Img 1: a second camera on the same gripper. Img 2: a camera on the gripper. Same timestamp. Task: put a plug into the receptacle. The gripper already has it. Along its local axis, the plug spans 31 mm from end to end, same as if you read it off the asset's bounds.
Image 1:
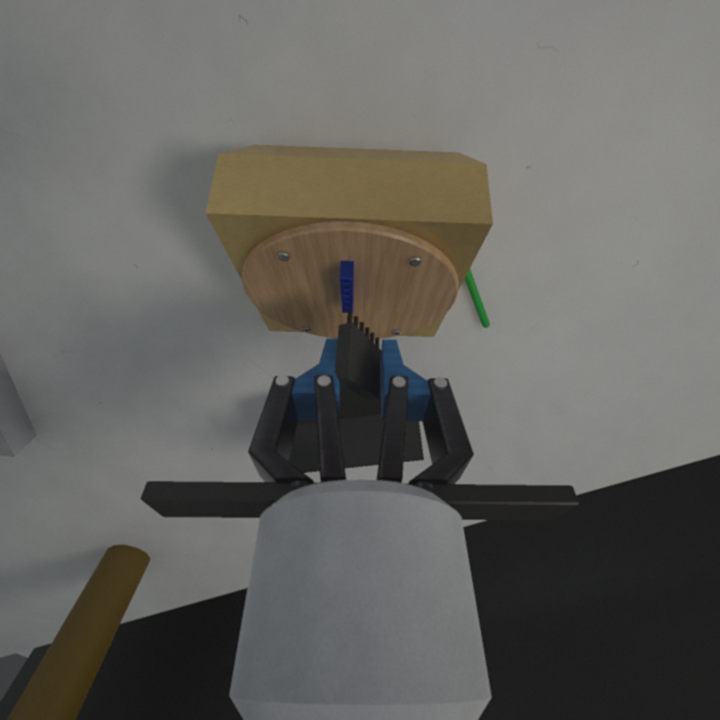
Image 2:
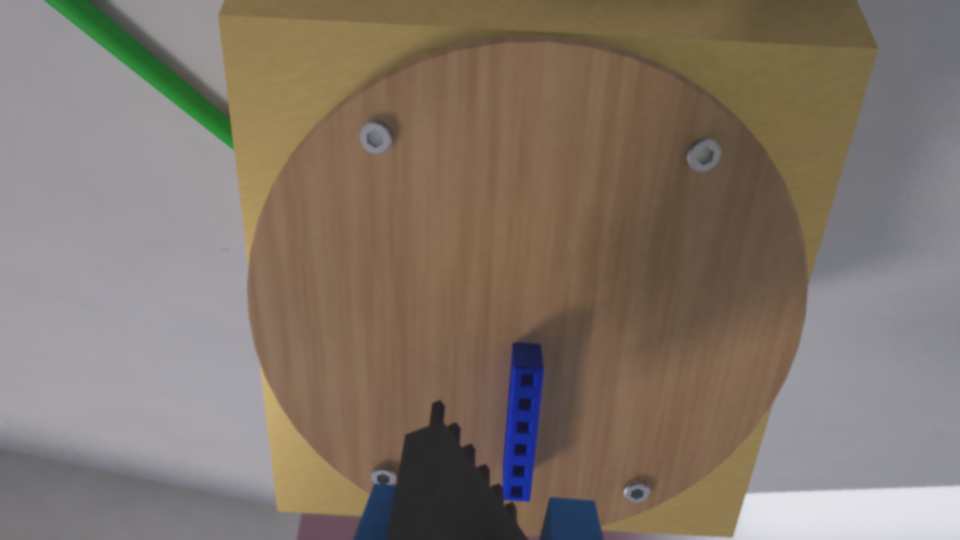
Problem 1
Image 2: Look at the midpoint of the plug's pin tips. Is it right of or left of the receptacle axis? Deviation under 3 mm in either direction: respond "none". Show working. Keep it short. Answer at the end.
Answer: Leading end at x=476, y=457, receptacle at x=522, y=439
Gap along the axis ≈ 10.9 mm
Pushed straight in, it lands at x=478, y=416
Its miss has a component of 43.3 px left
Scale that way ≈ 5.49 px/mm
Offset = 43.3 / 5.49 = 7.9 mm
Answer: Left
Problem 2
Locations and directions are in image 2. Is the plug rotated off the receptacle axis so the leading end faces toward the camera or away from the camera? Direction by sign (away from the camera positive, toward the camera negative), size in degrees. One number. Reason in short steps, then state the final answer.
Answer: If it were straight, the plug would be seen about 41° from end-on
It's seen about 47° from end-on
Its back end leans 47 - 41 = 6° away from the camera, so its leading end points toward the camera
Answer: -6
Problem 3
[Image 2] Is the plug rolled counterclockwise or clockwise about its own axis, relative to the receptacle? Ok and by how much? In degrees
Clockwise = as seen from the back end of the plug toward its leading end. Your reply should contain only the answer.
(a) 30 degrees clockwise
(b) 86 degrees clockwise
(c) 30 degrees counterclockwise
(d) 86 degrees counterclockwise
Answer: c
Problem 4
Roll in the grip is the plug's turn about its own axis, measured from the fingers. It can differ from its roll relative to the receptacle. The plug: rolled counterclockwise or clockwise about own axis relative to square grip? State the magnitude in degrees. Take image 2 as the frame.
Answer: Counterclockwise, 30 degrees
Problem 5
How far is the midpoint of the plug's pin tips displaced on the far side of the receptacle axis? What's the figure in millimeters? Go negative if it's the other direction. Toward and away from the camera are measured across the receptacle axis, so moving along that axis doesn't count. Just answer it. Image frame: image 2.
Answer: -5.1
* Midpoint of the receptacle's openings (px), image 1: x=347, y=297
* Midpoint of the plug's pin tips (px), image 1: x=364, y=325
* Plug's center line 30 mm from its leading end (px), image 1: x=361, y=389
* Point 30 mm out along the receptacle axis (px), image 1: x=343, y=362
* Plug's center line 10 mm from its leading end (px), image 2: x=475, y=509
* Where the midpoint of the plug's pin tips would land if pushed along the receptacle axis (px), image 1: x=365, y=303
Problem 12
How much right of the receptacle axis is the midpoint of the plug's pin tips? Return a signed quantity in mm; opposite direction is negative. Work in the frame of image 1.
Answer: 8.3
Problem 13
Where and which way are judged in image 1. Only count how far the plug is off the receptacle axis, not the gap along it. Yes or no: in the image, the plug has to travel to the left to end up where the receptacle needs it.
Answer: Yes
